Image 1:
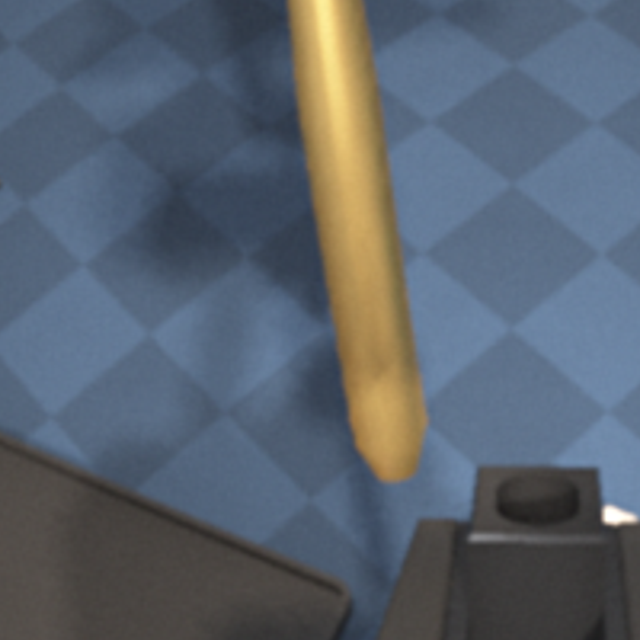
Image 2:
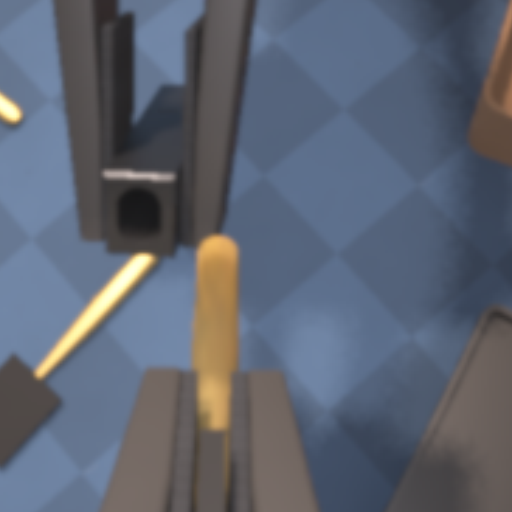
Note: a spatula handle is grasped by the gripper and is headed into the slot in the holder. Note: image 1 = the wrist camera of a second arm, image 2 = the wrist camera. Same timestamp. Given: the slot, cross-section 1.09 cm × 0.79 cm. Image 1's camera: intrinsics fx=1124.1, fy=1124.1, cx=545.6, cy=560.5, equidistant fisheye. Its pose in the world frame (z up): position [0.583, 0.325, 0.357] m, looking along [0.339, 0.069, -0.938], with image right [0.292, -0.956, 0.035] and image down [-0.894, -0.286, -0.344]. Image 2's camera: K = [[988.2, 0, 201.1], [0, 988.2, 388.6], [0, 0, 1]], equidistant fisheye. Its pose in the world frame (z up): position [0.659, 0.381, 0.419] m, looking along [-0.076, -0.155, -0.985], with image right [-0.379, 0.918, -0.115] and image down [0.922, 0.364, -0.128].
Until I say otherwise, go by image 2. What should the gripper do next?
Tilt the spatula handle's tail end 6° to the left and 3° away from the viewer, pivoting on its leading end. Move the spatula handle 14.8 mm to the left and 0.9 mm toward the viewer. Then guide it straight in.
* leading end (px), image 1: x=397, y=468
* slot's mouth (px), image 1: x=537, y=498
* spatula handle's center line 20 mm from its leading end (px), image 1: x=365, y=273
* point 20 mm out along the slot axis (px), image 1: x=540, y=291
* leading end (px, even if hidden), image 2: x=218, y=253
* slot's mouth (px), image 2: x=139, y=216
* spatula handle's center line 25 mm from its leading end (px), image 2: x=216, y=322
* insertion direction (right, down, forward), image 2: [0.14, -0.54, 0.83]
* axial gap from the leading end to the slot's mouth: 0.4 mm
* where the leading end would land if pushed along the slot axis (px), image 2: x=218, y=252
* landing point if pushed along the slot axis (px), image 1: x=398, y=472
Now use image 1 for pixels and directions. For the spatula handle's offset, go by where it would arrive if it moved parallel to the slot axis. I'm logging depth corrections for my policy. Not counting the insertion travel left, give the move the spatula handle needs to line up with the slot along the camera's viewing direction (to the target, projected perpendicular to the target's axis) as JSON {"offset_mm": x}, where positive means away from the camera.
{"offset_mm": -6.6}
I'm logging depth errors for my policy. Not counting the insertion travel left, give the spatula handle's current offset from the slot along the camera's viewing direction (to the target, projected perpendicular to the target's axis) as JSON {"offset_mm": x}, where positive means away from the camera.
{"offset_mm": 6.6}
